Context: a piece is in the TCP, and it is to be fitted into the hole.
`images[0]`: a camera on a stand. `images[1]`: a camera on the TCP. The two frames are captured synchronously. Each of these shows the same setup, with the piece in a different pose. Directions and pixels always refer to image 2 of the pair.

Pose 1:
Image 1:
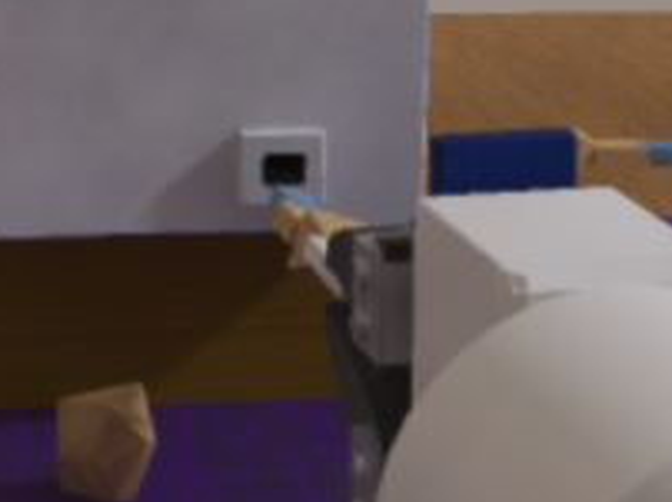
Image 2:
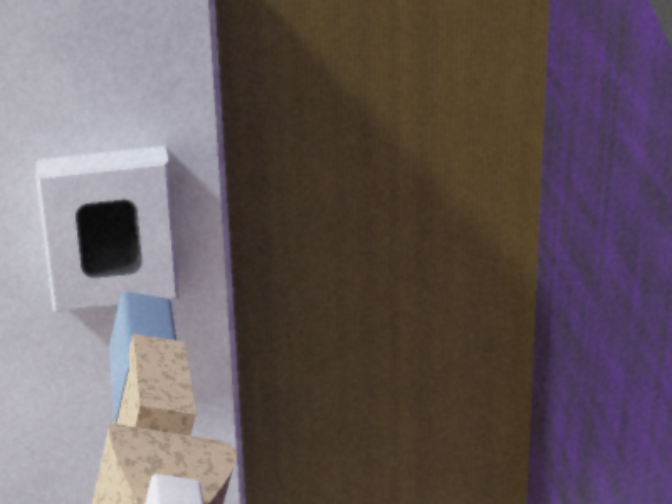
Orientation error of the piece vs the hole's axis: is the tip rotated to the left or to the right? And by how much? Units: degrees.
0 degrees
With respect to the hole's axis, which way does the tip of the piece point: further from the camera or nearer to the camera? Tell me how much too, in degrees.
0 degrees
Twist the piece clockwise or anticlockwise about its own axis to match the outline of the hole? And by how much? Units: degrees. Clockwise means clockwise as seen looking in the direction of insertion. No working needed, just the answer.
17 degrees anticlockwise
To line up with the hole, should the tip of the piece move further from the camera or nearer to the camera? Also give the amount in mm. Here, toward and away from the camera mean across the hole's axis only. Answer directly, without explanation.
2.8 mm nearer
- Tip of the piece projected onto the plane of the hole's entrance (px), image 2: (131, 259)
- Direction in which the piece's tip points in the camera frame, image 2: [-0.02, -0.53, 0.85]

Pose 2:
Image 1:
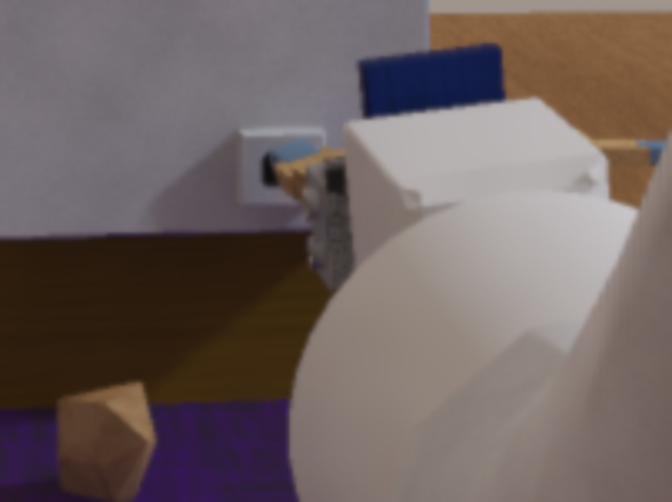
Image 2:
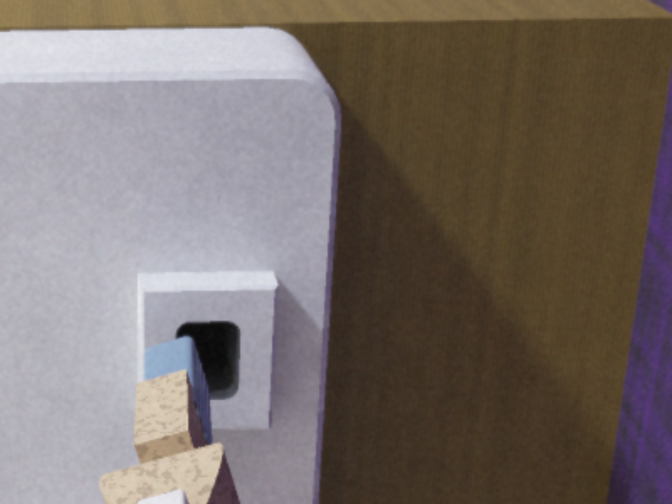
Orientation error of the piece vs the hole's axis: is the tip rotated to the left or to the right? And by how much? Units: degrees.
3 degrees right
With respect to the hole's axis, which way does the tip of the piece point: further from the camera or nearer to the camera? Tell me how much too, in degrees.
1 degree further
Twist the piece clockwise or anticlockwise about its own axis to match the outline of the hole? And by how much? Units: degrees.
17 degrees clockwise
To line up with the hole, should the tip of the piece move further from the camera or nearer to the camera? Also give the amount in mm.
0.9 mm further
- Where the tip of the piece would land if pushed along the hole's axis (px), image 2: (174, 359)
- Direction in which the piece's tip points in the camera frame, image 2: [0.05, -0.46, 0.89]

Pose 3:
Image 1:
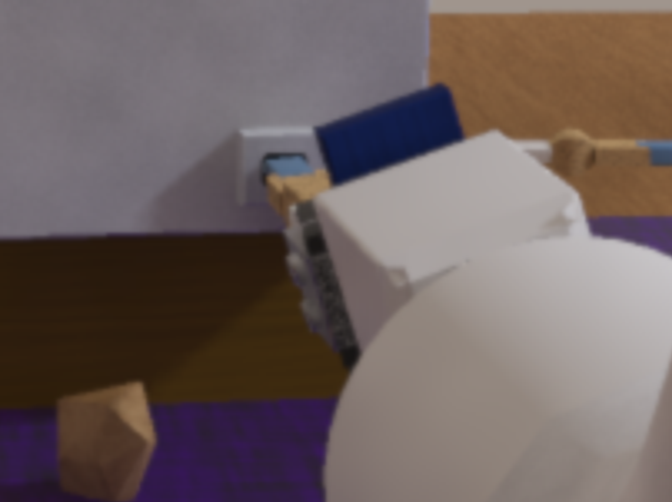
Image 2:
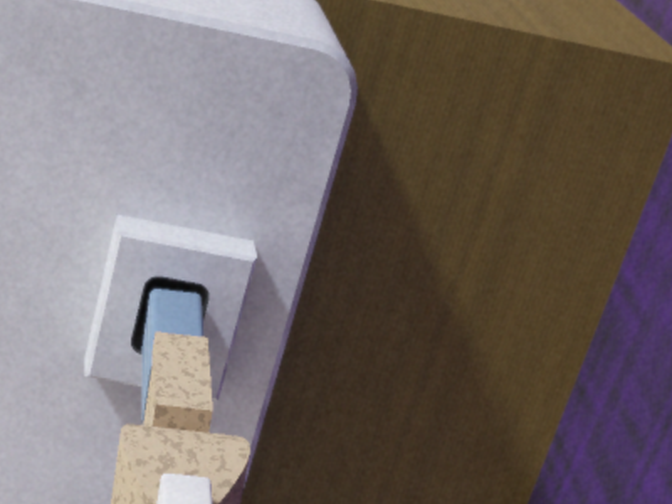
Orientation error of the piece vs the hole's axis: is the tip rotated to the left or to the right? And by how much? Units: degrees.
2 degrees right
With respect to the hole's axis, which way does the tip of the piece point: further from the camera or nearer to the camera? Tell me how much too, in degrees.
1 degree nearer
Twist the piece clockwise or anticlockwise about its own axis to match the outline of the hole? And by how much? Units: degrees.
5 degrees clockwise
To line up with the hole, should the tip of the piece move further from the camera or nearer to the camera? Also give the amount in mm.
0.2 mm nearer
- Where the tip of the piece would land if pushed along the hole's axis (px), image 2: (171, 321)
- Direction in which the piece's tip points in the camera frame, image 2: [0.03, -0.54, 0.84]

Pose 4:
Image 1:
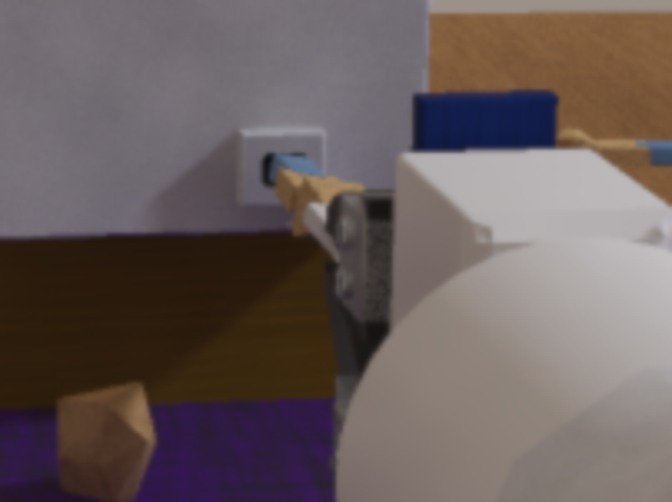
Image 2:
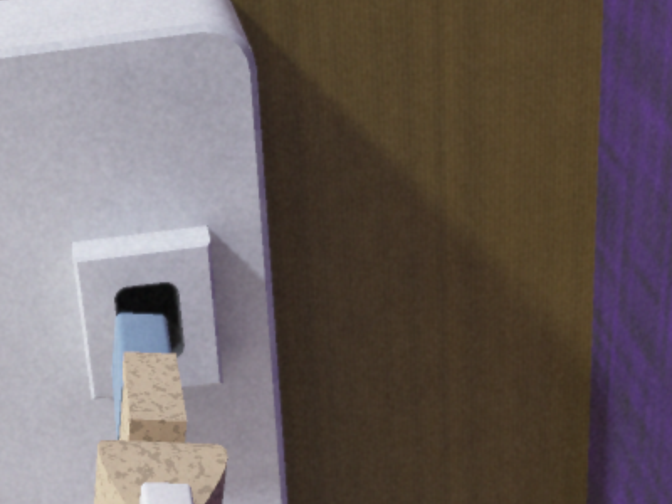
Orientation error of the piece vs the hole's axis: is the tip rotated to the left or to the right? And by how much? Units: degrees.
0 degrees
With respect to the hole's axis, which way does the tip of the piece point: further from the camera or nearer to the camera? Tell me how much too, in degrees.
0 degrees
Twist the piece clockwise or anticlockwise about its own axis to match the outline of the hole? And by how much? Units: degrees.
10 degrees anticlockwise
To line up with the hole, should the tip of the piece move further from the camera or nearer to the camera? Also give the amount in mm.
0.1 mm nearer
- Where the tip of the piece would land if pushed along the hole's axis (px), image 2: (136, 325)
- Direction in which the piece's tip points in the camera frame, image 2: [-0.02, -0.50, 0.87]

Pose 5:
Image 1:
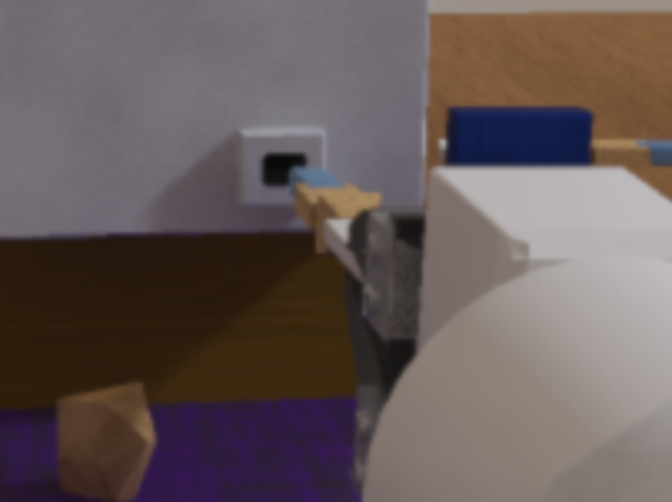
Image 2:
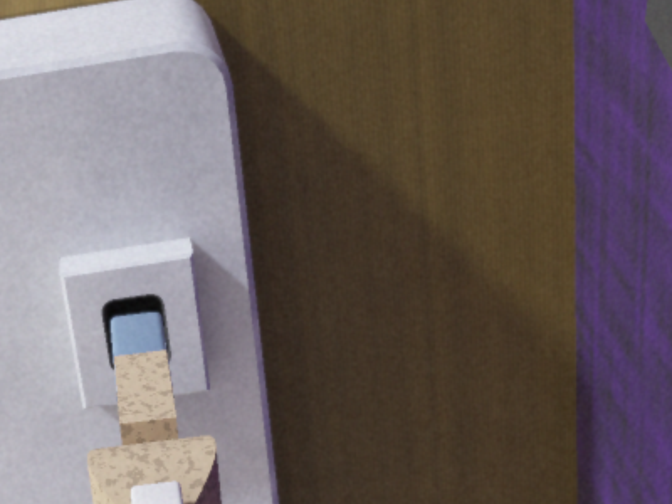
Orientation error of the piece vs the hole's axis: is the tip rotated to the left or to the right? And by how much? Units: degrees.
0 degrees
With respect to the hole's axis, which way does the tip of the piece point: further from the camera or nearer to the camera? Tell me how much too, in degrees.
0 degrees
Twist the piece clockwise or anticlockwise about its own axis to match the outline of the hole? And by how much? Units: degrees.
2 degrees anticlockwise
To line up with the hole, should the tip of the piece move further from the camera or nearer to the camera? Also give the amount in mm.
2.9 mm further
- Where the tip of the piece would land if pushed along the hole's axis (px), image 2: (135, 310)
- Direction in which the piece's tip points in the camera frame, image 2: [-0.02, -0.50, 0.87]

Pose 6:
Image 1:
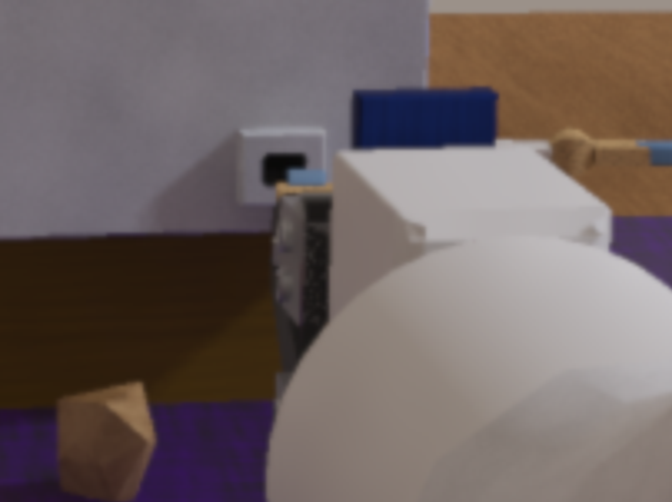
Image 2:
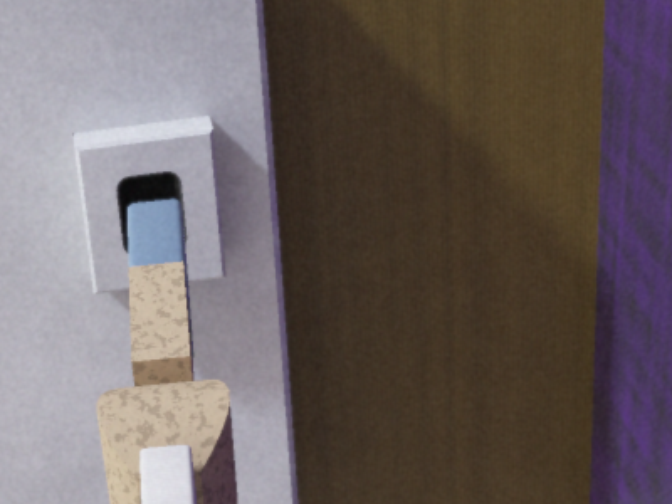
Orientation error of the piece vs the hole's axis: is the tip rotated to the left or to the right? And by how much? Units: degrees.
3 degrees right
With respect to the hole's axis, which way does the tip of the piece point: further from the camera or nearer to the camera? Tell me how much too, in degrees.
12 degrees nearer
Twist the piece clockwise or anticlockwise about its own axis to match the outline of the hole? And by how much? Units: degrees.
0 degrees
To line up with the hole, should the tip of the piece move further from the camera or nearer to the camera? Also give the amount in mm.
2.1 mm further
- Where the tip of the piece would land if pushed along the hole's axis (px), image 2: (151, 195)
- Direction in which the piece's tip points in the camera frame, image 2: [0.01, -0.67, 0.74]
